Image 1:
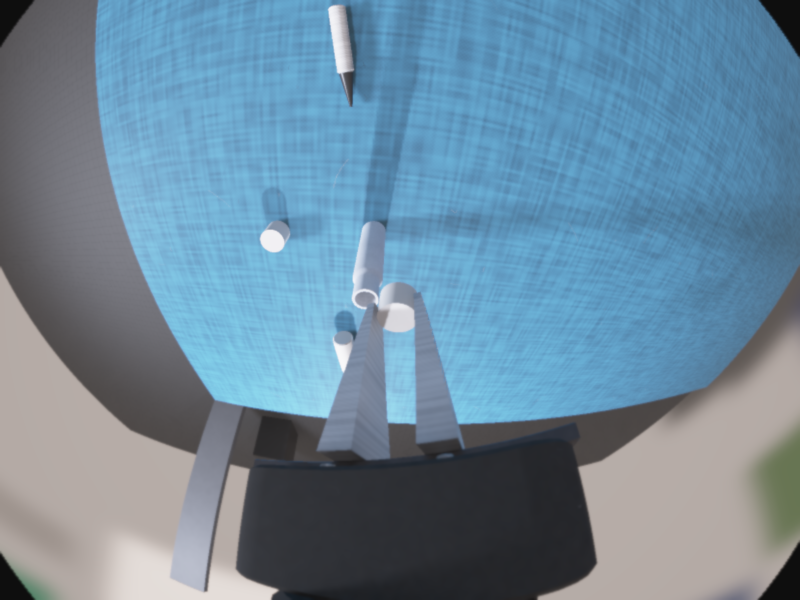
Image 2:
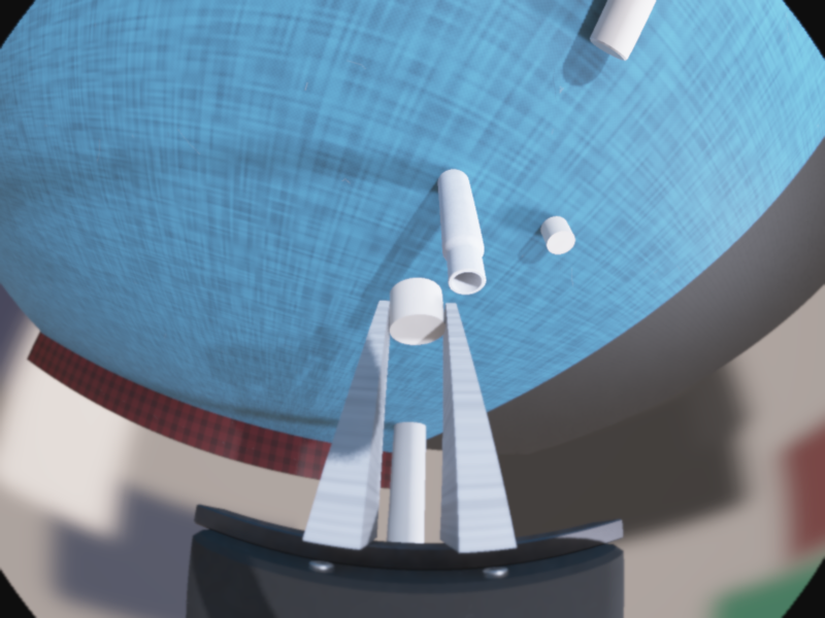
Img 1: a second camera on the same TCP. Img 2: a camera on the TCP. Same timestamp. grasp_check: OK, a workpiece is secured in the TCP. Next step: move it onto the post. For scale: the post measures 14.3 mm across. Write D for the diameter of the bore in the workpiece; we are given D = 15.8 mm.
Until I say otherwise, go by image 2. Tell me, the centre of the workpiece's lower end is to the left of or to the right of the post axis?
left

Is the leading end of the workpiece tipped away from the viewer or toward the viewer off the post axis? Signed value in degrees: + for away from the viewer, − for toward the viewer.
-1
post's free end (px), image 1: [365, 299]
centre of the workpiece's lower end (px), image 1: [399, 296]
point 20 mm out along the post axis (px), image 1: [362, 326]
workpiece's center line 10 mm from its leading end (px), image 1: [397, 310]
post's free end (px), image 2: [467, 282]
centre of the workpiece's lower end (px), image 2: [415, 294]
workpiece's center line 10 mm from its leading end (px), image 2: [417, 317]
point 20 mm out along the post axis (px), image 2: [471, 326]
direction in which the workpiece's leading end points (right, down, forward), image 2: [-0.04, -0.80, 0.60]
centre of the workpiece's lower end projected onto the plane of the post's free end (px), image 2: [415, 283]
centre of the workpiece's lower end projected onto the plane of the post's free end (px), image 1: [399, 289]

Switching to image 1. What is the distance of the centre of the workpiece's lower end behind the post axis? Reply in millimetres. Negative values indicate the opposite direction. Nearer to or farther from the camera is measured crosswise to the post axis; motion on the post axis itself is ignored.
-8.4
